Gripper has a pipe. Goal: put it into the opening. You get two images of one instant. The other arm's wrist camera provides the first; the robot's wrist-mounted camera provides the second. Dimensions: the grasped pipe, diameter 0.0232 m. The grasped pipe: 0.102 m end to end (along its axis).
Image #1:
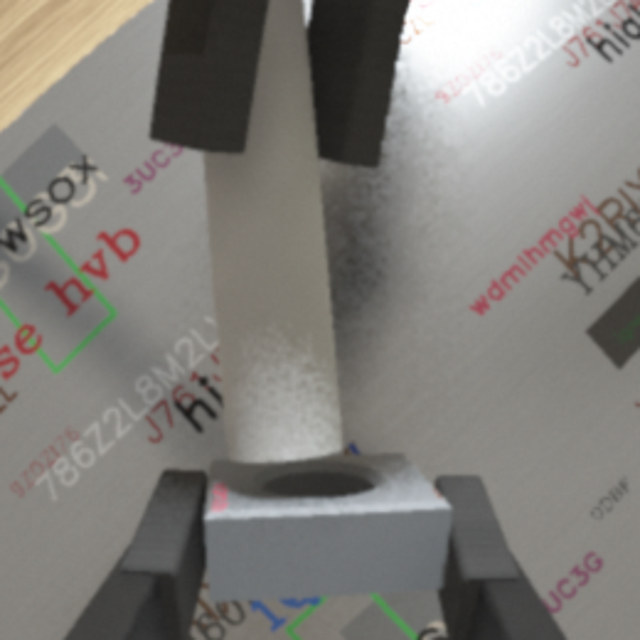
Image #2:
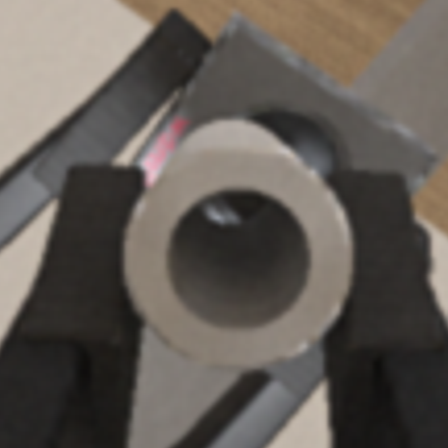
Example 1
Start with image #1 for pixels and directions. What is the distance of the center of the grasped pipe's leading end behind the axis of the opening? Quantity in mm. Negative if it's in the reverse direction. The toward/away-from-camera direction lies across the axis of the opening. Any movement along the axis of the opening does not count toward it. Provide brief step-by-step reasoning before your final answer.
Image #1: leading end at [285, 452], opening at [318, 478]
Image #2: leading end at [231, 183], opening at [278, 174]
Let g be the gap along the axis, d the offset away from image #1's camera, and s the offset to the right in image #1
s ≈ -6.7 mm
In image #1 it looks 5.2 mm out along the axis: 0.96 g + 0.29 d + 0.01 s = 5.2
In image #2 it looks -8.7 mm across the axis (right is positive): 0.74 d + 0.68 s = -8.7
Solving: g = 7.2 mm, d = -5.6 mm
=> -5.6

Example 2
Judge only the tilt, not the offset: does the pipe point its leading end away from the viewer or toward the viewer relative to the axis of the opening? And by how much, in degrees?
Toward, 7 deg

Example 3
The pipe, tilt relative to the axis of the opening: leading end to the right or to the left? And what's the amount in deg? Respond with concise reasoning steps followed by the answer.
Leading end at [285, 452]
50 mm back along its center line: [264, 206]
If it were straight, that would be at [283, 201]
The difference has a component of 20.0 px to the left
At about 5.05 px/mm, that's 20.0 / 5.05 = 4.0 mm
Its rear end leans asin(4.0 / 50) = 5° that way, so its leading end points to the right
=> Right, 5 deg

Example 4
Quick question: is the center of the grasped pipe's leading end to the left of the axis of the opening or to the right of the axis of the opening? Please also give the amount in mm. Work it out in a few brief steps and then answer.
Leading end at [285, 452], opening at [318, 478]
Gap along the axis ≈ 7.2 mm
Pushed straight in, it lands at [286, 486]
Its miss has a component of 32.0 px to the left
Scale that way ≈ 4.8 px/mm
Offset = 32.0 / 4.8 = 6.7 mm
=> Left, 6.7 mm
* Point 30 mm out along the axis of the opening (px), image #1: [317, 336]
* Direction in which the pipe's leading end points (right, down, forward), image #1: [0.09, 0.99, 0.09]
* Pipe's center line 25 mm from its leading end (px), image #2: [232, 194]
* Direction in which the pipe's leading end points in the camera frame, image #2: [-0.01, 0.01, 1.00]
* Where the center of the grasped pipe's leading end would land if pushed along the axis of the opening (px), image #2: [231, 174]

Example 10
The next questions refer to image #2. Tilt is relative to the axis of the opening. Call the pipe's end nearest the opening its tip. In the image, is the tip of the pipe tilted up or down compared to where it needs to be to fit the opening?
down

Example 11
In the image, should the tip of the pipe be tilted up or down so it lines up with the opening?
up

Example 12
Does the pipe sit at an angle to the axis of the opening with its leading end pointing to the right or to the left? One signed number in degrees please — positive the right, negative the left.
-1
